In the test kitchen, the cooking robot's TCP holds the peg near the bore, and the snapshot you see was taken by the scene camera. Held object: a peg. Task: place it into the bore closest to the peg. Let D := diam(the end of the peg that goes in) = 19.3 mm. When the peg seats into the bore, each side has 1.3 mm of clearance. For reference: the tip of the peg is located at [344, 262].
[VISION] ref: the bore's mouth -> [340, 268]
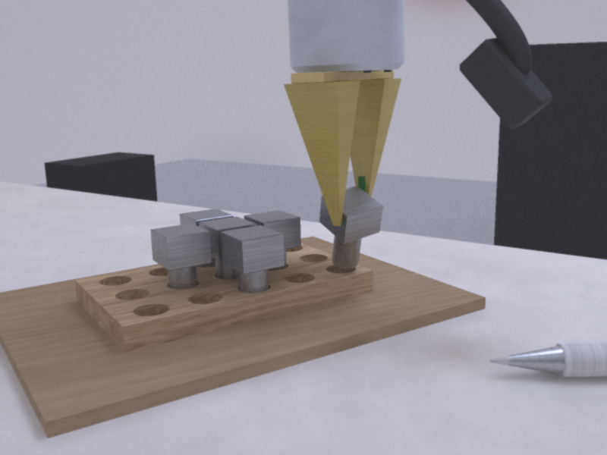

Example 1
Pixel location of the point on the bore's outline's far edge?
[340, 264]

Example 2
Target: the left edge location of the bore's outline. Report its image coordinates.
[325, 269]

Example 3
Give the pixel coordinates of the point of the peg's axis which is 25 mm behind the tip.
[348, 234]

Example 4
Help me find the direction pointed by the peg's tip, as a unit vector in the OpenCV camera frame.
[-0.06, 0.83, 0.56]

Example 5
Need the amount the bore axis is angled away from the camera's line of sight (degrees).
73

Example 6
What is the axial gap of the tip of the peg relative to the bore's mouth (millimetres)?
5

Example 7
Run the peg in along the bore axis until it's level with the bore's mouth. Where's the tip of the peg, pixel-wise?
[344, 269]

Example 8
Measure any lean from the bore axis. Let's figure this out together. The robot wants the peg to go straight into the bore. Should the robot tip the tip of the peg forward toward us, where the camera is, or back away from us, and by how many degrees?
Forward toward us, 20 degrees.

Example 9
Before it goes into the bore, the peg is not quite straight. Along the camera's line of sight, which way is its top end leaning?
Toward the camera

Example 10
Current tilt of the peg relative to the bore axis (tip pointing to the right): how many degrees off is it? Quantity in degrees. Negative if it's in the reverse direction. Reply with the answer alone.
-6

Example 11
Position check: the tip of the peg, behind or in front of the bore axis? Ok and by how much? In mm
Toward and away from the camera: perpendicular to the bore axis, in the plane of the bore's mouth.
Unclear from this view: probably between 5 mm in front and 6 mm behind. A closer look or another angle would help.

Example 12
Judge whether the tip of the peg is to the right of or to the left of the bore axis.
Right
